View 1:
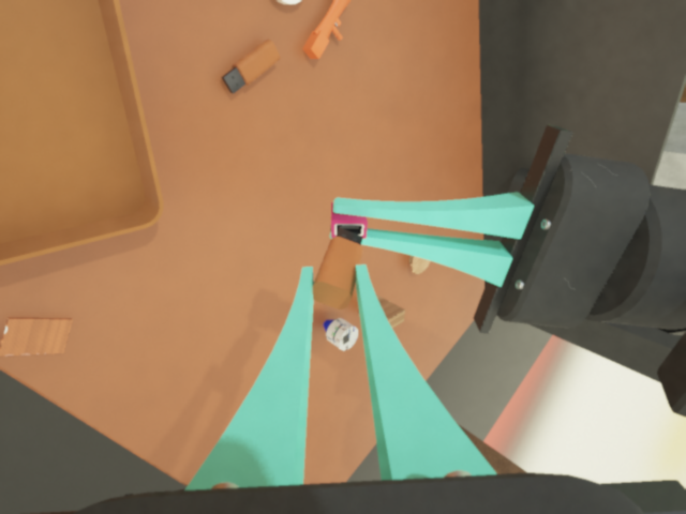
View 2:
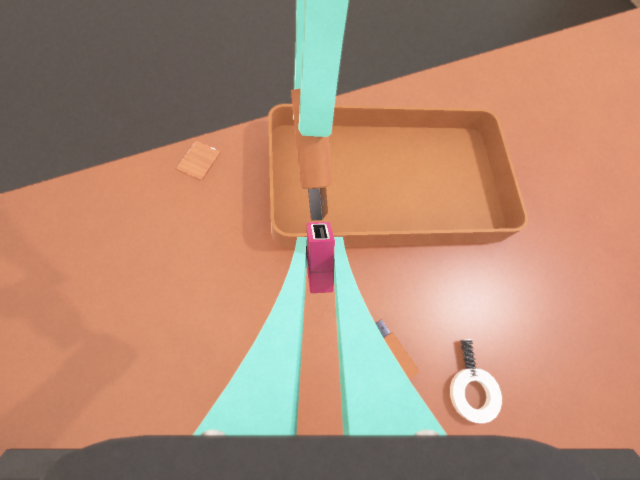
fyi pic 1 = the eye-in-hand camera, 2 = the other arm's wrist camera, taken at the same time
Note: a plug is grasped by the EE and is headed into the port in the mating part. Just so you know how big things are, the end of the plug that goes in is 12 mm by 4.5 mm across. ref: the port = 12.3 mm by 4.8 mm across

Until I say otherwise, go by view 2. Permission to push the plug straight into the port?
Not yet. Swing the plug's back end 5° right and 11° toward the camera, pivoting on its leading end. Twist it 16° counterclockwise, as seen from its back end. Then slide it straight in.
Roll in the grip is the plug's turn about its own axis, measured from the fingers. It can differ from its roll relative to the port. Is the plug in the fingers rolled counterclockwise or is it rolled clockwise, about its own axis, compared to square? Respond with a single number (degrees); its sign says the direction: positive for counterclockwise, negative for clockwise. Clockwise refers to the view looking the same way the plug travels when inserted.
-20
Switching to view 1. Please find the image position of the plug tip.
(349, 235)
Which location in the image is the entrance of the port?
(349, 229)
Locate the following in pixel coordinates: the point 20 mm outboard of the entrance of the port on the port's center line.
(351, 249)
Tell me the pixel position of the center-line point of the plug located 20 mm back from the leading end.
(342, 258)
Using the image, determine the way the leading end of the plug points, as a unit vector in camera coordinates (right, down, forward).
[0.17, -0.54, 0.82]
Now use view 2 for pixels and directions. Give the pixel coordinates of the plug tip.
(319, 216)
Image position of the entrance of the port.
(320, 231)
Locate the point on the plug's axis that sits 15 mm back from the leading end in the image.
(316, 177)
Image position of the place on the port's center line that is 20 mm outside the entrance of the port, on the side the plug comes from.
(320, 182)
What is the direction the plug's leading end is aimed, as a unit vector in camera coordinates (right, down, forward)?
[0.09, 0.95, 0.29]
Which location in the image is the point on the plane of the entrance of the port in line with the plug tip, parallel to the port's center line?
(319, 231)
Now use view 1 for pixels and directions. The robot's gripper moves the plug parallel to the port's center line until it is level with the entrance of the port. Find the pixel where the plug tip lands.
(349, 229)
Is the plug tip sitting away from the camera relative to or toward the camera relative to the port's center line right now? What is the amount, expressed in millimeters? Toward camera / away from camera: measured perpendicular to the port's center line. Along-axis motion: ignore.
Away, 0.1 mm
